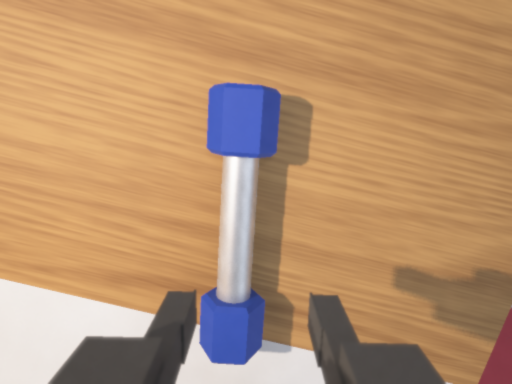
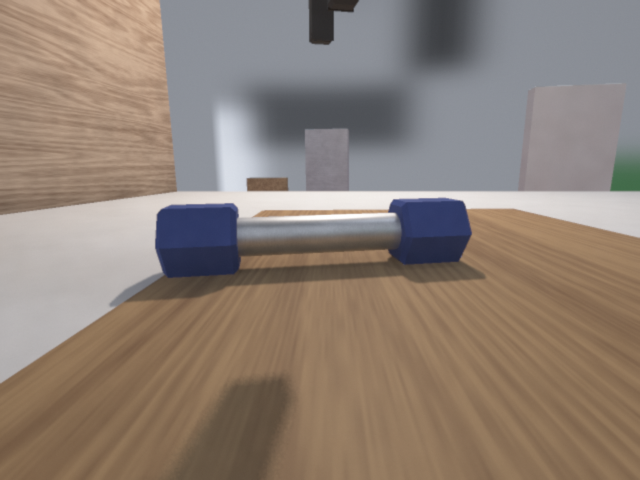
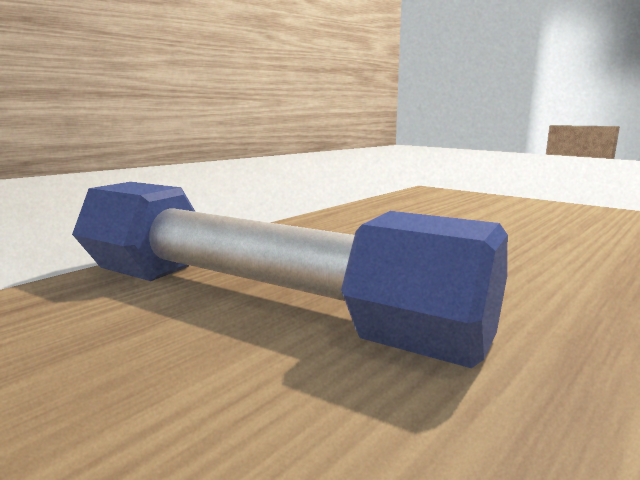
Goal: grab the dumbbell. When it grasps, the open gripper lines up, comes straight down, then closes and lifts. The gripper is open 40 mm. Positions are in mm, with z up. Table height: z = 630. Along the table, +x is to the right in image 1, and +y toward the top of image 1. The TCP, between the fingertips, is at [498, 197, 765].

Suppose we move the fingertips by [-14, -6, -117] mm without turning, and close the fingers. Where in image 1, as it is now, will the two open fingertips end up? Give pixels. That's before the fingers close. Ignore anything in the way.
[204, 227] and [262, 228]

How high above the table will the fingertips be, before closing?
19 mm

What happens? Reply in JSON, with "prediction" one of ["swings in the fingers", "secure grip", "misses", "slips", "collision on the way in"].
{"prediction": "secure grip"}

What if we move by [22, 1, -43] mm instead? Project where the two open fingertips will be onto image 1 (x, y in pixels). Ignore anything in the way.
[258, 258] and [342, 260]

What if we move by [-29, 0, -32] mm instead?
[144, 269] and [233, 272]

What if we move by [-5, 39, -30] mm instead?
[194, 185] and [289, 188]

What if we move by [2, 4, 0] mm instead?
[200, 296] and [313, 299]

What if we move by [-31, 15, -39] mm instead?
[143, 232] and [230, 234]

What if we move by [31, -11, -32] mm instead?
[278, 292] and [366, 294]
